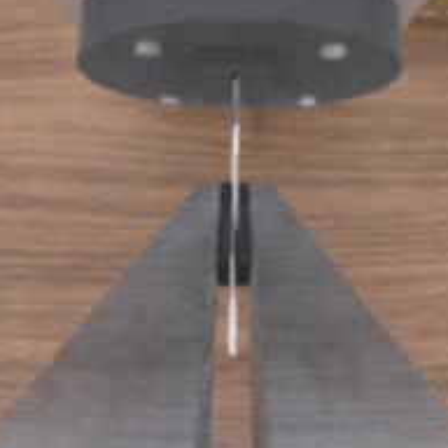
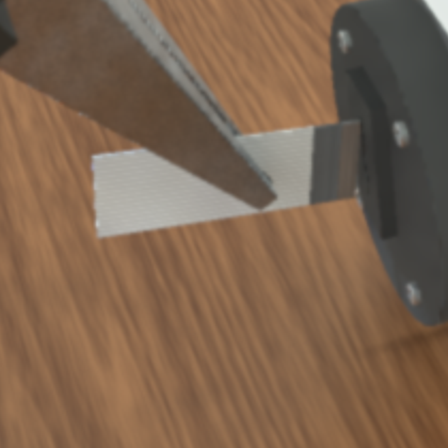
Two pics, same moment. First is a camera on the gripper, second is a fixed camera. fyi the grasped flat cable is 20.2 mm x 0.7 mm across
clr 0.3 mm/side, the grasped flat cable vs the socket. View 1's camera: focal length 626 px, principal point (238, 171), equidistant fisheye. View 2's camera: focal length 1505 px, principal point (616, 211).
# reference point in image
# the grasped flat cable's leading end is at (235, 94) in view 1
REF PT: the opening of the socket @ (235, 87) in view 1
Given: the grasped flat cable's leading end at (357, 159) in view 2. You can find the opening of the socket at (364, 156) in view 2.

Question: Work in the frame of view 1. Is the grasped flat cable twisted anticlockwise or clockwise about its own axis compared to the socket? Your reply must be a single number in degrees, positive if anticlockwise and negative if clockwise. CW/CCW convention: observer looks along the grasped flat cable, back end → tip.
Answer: -2
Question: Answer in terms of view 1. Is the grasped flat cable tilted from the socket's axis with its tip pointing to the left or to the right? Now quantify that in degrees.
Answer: 0°
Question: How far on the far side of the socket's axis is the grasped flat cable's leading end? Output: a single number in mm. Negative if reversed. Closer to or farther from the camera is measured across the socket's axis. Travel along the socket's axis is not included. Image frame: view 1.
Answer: 0
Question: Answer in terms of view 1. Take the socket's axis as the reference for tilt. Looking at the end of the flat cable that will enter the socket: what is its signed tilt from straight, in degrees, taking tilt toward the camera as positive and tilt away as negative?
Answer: -8°
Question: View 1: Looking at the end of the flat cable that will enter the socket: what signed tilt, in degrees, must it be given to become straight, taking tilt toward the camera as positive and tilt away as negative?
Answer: 8°
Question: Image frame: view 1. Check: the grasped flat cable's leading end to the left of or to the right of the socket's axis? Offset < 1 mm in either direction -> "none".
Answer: none
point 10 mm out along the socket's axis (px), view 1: (234, 134)
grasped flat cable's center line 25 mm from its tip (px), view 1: (233, 211)
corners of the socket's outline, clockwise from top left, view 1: (232, 74), (238, 74), (238, 98), (232, 98)
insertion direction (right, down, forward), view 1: [0.01, -0.99, 0.11]
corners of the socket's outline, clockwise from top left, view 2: (359, 115), (361, 119), (369, 196), (367, 192)
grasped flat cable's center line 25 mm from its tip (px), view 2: (238, 177)
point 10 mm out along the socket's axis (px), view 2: (318, 169)
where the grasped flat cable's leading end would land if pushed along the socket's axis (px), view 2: (364, 157)
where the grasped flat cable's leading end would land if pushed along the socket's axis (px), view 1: (235, 87)
